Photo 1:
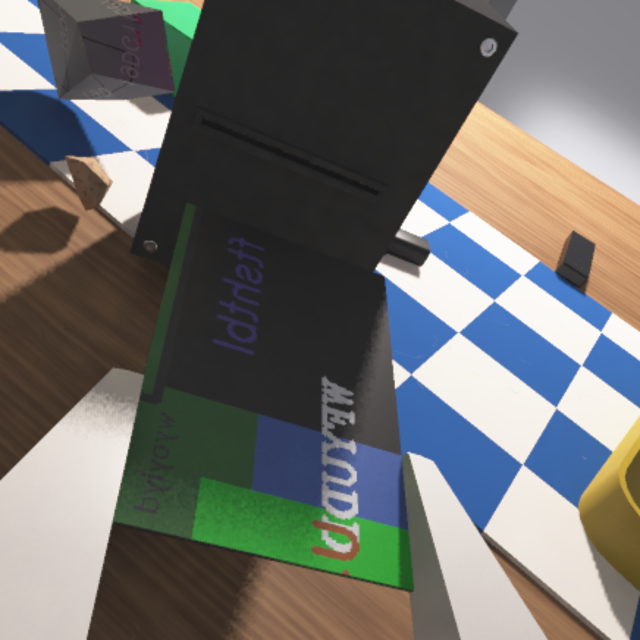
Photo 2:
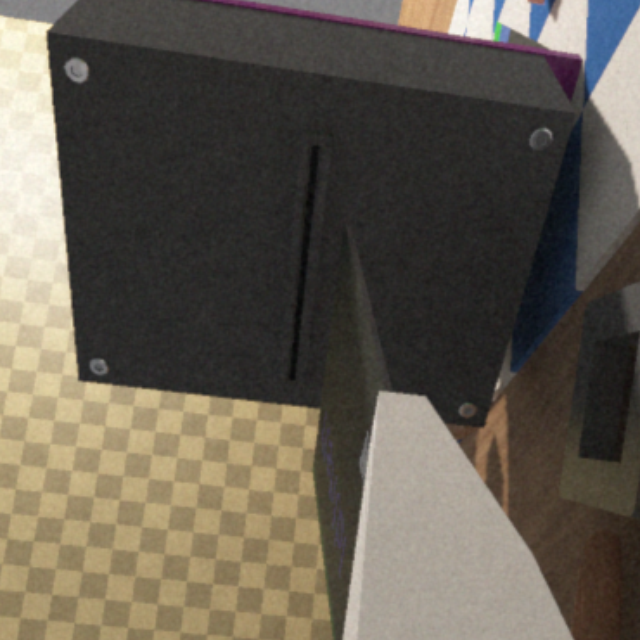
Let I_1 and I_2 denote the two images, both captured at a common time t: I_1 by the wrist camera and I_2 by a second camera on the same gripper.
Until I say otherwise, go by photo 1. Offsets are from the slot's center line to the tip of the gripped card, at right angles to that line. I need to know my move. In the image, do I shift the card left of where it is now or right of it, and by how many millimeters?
Right of it, 1.7 mm
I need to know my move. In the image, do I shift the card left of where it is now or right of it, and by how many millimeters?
Right of it, 1.7 mm
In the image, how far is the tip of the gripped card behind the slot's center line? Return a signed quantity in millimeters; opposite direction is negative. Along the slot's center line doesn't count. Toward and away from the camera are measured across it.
6.3
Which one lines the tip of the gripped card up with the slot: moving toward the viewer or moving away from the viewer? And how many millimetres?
Toward, 6.3 mm
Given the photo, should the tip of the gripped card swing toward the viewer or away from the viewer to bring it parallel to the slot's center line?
Away
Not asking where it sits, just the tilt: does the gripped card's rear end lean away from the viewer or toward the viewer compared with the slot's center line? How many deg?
Away, 6.0 degrees
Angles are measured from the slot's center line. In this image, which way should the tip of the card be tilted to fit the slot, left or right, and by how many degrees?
Left, 2.9 degrees
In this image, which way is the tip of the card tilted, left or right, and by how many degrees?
Right, 2.9 degrees
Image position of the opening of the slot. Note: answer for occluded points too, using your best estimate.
(293, 159)
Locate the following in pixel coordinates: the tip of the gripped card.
(289, 241)
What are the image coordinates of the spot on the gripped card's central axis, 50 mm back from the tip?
(280, 392)
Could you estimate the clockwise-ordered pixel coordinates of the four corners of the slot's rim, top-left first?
(205, 120), (377, 191), (374, 195), (203, 125)
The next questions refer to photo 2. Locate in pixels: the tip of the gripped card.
(328, 358)
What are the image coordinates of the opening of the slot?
(302, 275)
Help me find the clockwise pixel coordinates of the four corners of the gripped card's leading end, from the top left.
(343, 227), (348, 228), (317, 464), (312, 464)
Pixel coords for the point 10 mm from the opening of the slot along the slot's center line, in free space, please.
(300, 297)
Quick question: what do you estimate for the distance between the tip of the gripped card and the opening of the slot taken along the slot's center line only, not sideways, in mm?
34.3 mm
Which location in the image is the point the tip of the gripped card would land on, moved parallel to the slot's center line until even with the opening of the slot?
(332, 274)
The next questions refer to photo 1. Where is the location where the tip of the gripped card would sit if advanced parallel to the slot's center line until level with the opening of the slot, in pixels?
(288, 180)
